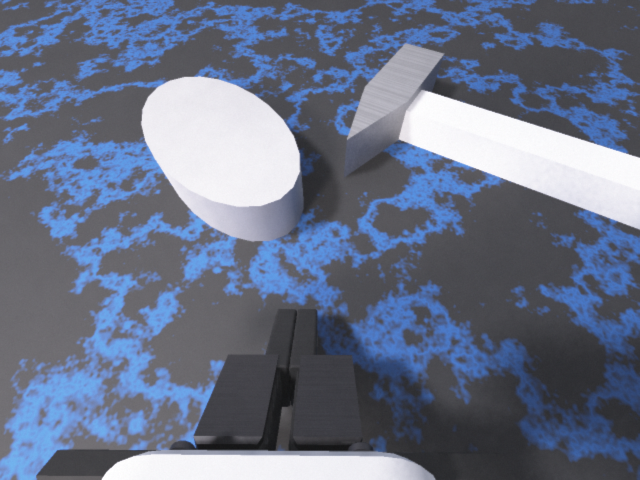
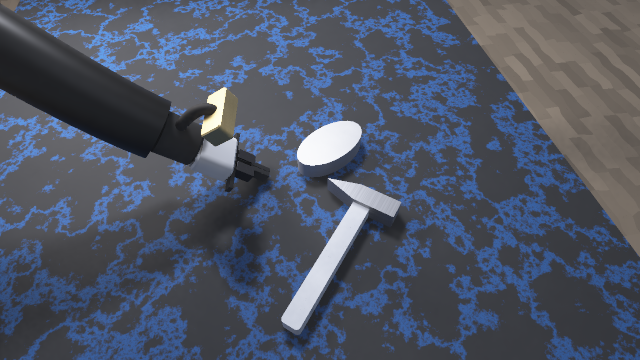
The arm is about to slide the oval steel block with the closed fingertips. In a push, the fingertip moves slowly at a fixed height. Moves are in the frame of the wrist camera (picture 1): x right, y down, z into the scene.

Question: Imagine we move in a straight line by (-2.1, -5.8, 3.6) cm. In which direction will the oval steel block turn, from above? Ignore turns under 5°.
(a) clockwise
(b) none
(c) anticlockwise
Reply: c

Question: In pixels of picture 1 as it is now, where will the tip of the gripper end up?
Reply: (262, 190)

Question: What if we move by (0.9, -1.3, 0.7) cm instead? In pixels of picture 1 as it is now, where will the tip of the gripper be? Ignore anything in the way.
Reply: (321, 289)

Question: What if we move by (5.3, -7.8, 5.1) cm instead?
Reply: (399, 160)
